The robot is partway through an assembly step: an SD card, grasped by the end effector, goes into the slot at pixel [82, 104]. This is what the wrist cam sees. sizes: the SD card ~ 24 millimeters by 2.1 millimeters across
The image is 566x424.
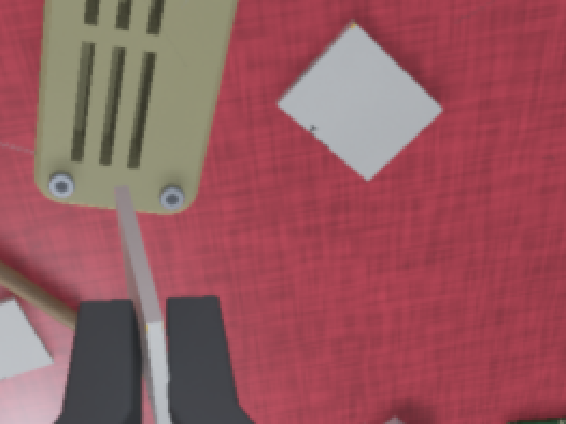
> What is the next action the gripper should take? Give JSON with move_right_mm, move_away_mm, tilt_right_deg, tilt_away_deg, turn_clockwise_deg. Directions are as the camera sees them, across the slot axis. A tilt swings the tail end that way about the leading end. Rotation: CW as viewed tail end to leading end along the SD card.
{"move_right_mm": -6.4, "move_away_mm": -2.3, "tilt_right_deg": -5, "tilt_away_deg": 1, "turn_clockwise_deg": 13}
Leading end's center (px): [128, 252]
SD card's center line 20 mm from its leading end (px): [148, 334]
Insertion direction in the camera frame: [-0.15, -0.70, 0.70]
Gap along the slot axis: 45 mm
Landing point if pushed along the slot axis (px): [117, 116]
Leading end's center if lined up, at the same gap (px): [86, 241]
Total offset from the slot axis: 7 mm
